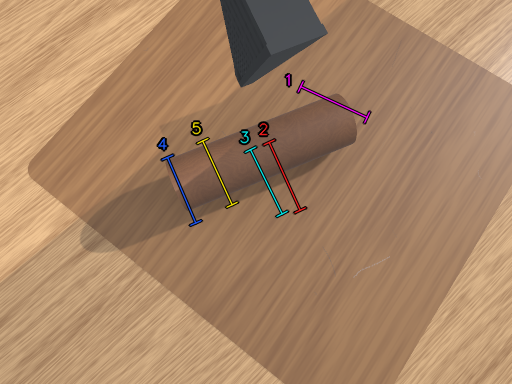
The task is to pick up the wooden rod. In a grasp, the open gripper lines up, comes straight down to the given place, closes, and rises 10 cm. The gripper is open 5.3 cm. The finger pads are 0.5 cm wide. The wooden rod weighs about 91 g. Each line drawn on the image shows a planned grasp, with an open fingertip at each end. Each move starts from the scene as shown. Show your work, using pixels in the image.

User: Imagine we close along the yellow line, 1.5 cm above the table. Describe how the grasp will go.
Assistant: Open fingertips: (202, 141) and (232, 204)
Way in: clear.
The fingers overlap it by 2.4 cm from their tips.
Width at the pads: 3.8 cm
Once gripped, the pads press on it head-on.
Weight: about 91 g
Center of mass: (261, 151), 3.5 cm horizontally from the middle of where it's gripped
The pads can hold that.
Answer: It's held firmly, and lifts cleanly.

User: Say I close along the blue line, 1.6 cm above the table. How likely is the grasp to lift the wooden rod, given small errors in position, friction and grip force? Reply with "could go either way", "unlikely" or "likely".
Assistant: Open fingertips: (167, 157) and (195, 223)
Way in: clear.
The fingers overlap it by 2.3 cm from their tips.
Width at the pads: 3.8 cm
Once gripped, the pads press on it head-on.
Weight: about 91 g
Center of mass: (261, 151), 6.4 cm horizontally from the middle of where it's gripped
The pads can hold that.
Answer: likely
